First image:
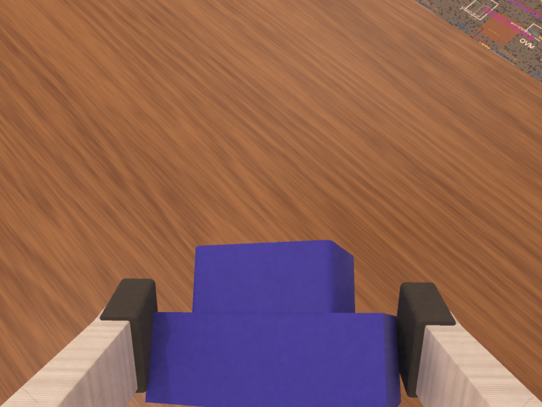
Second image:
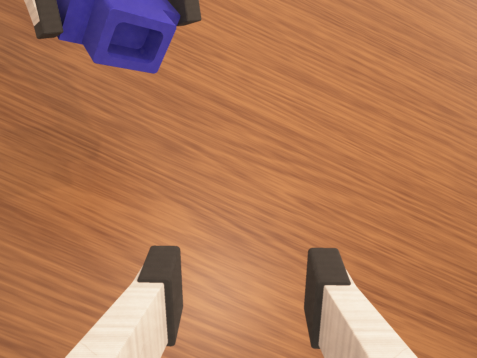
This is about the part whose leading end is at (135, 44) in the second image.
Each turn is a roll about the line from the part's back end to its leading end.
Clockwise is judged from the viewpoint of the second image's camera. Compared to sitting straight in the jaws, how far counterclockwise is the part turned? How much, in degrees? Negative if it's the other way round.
-19.3
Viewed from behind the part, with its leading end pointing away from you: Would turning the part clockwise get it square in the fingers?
Yes
